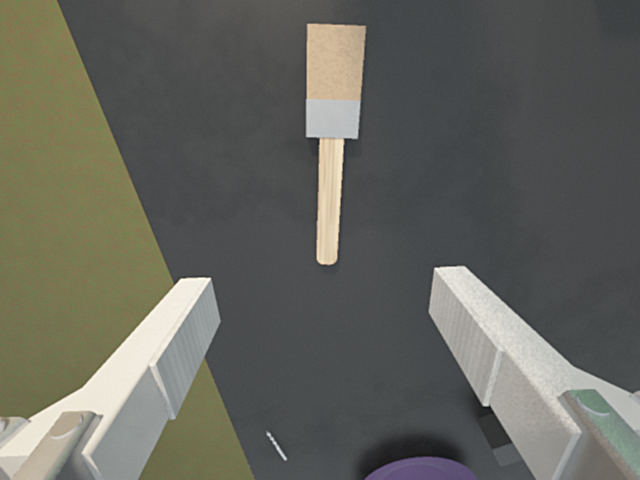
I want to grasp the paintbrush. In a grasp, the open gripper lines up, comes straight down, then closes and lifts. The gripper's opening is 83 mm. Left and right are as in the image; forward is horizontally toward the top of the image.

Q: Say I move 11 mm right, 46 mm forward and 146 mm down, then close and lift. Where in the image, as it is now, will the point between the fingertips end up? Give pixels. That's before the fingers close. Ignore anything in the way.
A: (332, 141)

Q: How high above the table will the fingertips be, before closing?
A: 5 mm

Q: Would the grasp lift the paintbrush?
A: Yes

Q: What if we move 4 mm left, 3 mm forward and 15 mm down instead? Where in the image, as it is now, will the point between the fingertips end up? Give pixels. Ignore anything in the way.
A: (314, 268)

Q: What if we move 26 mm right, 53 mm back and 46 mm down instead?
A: (363, 324)

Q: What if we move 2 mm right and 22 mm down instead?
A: (327, 267)

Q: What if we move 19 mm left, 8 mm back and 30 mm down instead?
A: (283, 274)

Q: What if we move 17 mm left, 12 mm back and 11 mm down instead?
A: (284, 303)

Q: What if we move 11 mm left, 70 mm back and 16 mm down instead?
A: (301, 389)

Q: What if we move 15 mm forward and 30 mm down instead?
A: (322, 231)

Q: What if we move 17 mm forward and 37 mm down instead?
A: (321, 222)
